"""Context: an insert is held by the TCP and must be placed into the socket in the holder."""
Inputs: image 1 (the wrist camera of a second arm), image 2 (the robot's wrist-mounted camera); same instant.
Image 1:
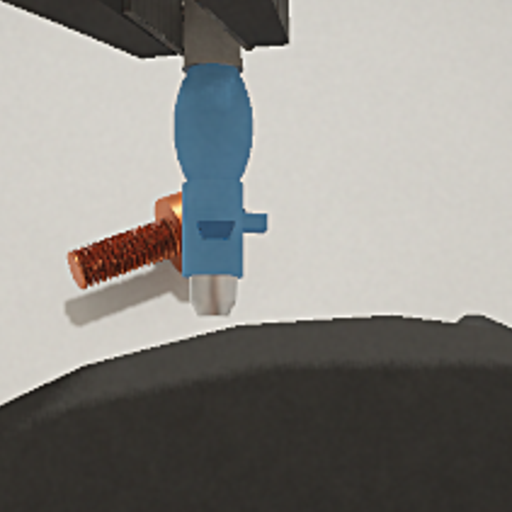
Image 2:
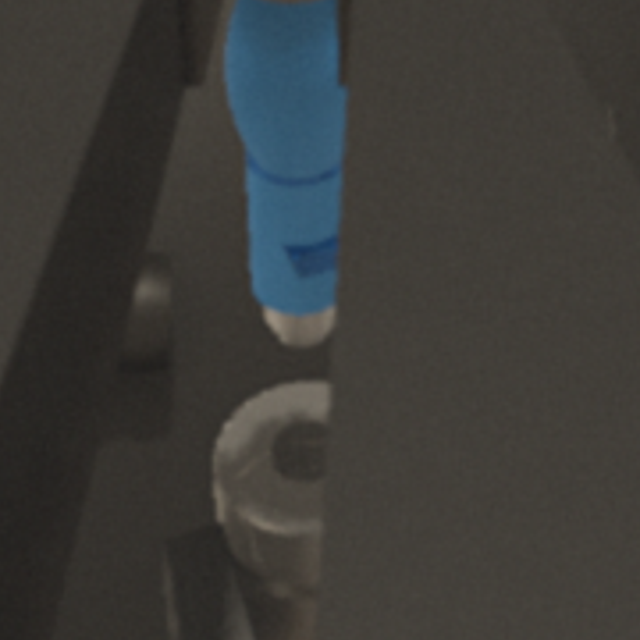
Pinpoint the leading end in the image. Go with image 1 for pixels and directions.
(213, 316)

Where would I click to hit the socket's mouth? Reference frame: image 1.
(212, 419)

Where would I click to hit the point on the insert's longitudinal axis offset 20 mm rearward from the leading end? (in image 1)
(213, 183)

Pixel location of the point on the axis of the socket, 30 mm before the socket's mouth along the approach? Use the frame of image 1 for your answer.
(212, 218)

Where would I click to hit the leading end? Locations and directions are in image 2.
(303, 329)

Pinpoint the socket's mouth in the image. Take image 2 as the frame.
(306, 450)

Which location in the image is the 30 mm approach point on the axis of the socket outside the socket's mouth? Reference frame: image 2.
(299, 202)

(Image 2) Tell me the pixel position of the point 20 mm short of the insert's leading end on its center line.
(298, 152)

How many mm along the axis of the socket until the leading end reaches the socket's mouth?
15.4 mm

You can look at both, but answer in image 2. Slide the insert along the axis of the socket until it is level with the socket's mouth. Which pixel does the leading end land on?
(306, 450)

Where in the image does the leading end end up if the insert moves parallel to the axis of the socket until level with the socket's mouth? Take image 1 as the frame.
(212, 419)
